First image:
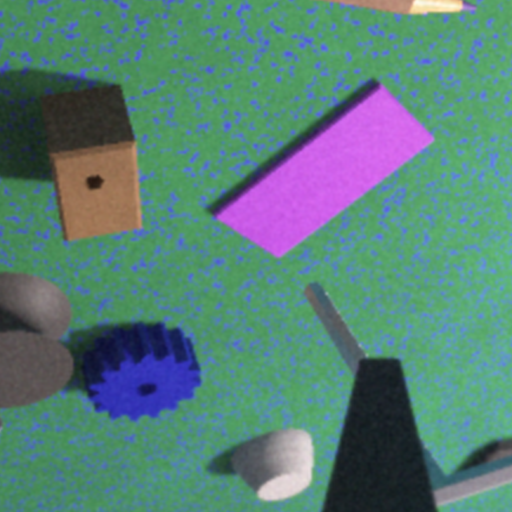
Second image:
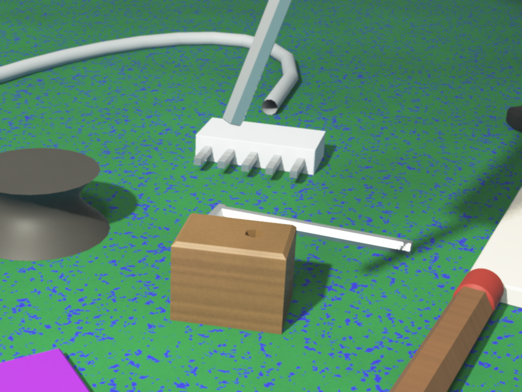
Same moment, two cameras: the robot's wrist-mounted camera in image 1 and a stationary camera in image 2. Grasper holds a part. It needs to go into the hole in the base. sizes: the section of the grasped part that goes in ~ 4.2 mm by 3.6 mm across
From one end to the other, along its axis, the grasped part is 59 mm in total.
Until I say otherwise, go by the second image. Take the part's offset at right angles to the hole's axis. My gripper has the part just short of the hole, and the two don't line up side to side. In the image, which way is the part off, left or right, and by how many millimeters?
Left, 5.6 mm
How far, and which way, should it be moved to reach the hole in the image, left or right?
5.6 mm right
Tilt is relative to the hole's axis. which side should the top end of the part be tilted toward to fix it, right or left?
left
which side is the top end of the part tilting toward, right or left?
right
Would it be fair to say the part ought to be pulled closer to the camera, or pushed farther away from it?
pushed
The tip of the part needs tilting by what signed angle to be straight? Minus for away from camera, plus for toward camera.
+2°
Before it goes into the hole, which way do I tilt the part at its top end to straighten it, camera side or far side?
Far side
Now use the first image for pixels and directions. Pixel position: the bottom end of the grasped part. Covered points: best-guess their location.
(313, 289)
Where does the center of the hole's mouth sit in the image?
(93, 182)
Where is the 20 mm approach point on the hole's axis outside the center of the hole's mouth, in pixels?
(109, 252)
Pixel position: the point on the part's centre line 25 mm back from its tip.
(360, 365)
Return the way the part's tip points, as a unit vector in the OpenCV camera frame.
[-0.38, -0.34, 0.86]
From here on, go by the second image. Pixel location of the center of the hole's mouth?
(254, 233)
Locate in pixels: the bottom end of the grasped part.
(232, 121)
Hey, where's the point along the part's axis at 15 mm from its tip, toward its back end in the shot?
(261, 47)
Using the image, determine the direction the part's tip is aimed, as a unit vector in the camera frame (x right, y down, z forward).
[-0.36, 0.84, 0.40]
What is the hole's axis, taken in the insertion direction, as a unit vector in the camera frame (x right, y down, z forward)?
[-0.05, 0.92, 0.39]
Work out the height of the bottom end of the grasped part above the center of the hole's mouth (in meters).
0.0391 m
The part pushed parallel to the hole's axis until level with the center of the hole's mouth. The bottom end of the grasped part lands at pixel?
(225, 308)
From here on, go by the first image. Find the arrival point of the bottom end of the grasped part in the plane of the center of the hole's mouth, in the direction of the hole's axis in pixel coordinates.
(255, 154)
